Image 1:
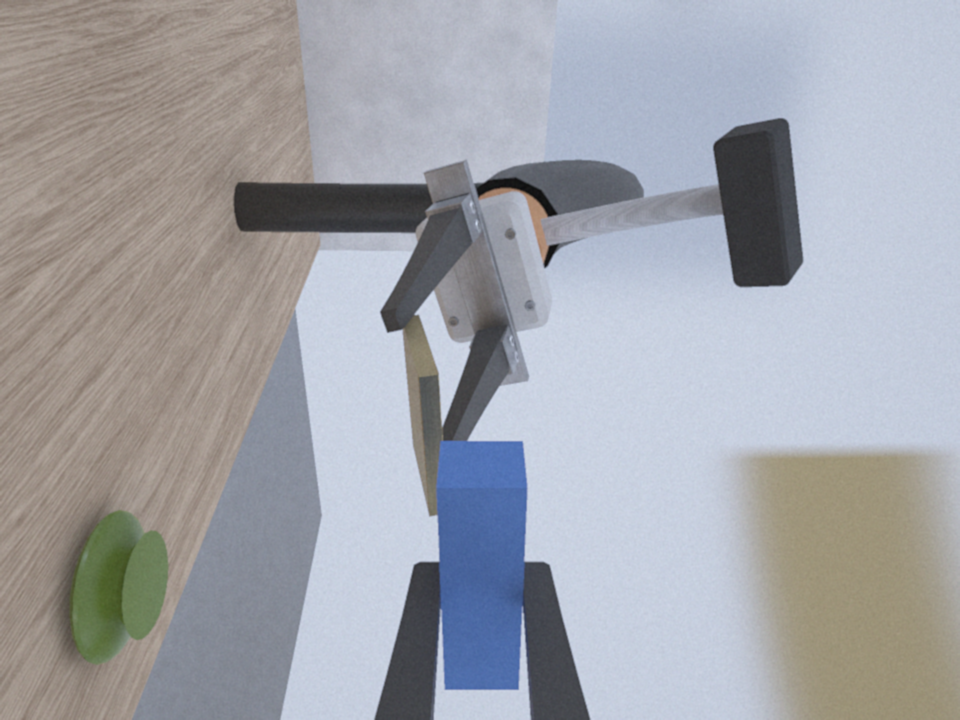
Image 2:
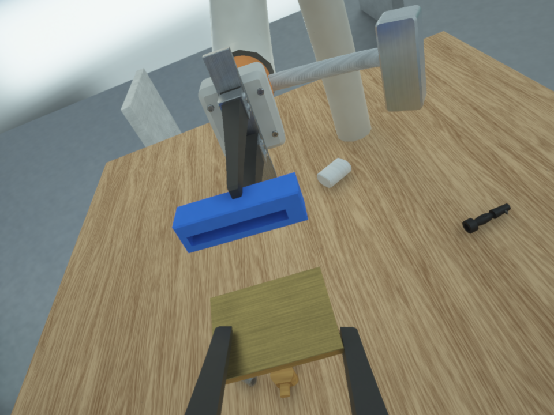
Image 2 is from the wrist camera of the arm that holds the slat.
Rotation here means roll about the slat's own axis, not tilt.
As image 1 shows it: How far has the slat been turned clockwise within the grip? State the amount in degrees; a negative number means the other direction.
+13.3

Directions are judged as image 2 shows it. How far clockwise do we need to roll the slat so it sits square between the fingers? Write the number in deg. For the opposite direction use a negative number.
+13.3
